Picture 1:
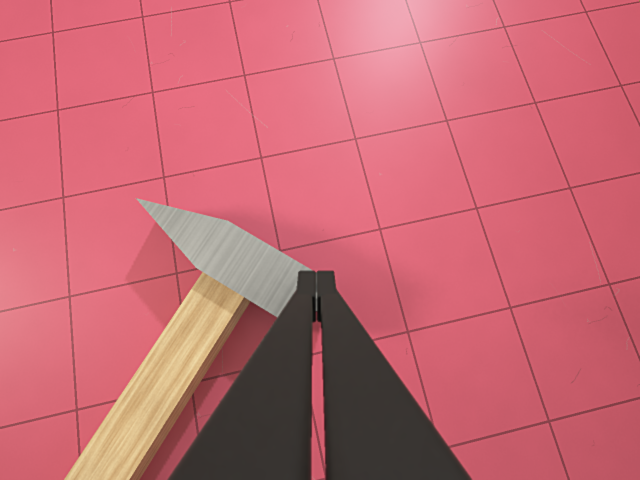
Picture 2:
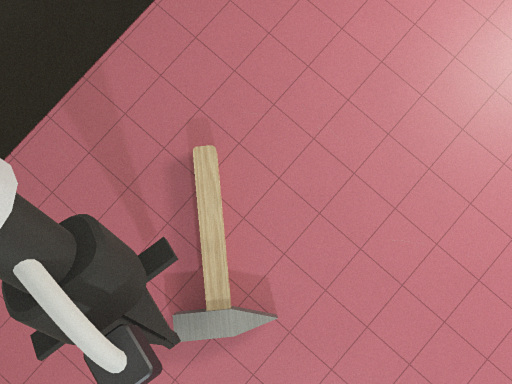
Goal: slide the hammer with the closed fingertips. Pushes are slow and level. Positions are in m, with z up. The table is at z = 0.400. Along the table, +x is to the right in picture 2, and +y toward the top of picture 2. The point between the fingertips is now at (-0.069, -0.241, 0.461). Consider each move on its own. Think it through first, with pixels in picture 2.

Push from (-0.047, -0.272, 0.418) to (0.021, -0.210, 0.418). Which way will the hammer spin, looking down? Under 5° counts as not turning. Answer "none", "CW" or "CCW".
Center of mass: (216, 313)
Path: (202, 366) to (272, 300)
Looking along the push, its line passes 0.028 m right of the center of mass.
Pushing on the right turns it counterclockwise.
Answer: CCW

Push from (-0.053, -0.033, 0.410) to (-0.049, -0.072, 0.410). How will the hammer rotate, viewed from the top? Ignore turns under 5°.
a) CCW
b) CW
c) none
Center of mass: (216, 313)
Path: (199, 126) to (203, 164)
The line of the push goes through the center of mass.
That leaves almost no lever to turn it.
Answer: c

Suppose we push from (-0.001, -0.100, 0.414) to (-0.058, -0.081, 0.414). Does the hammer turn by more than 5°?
Center of mass: (216, 313)
Path: (250, 190) to (194, 172)
Looking along the push, its line passes 0.126 m right of the center of mass.
Pushing on the right turns it counterclockwise.
Answer: Yes.

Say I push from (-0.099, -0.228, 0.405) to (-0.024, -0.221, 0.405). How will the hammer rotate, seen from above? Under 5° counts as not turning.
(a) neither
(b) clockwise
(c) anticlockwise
Center of mass: (216, 313)
Path: (152, 317) to (227, 310)
Looking along the push, its line passes 0.001 m left of the center of mass.
That leaves almost no lever to turn it.
Answer: a

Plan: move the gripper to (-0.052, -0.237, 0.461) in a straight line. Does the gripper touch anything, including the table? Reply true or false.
Path of the gripper's tip: (173, 341) to (192, 336)
Height above the table: 0.061 m to 0.061 m
Nothing is in the way.
Answer: false
